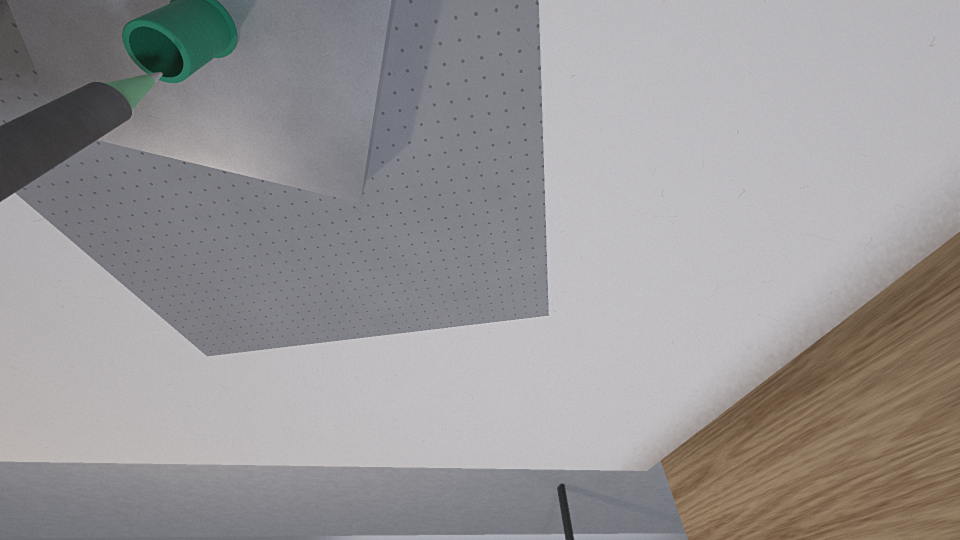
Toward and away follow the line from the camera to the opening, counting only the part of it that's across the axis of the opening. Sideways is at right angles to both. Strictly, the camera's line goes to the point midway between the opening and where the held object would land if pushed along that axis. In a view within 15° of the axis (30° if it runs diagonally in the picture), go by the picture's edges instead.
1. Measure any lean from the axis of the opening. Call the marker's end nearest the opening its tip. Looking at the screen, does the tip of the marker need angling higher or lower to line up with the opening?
Higher
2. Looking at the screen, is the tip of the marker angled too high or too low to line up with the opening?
Too low
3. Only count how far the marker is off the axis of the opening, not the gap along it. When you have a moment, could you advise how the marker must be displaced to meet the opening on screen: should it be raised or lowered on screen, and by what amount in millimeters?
Raised, 5 mm
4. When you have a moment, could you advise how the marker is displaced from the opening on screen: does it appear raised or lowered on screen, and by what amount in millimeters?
Lowered, 5 mm
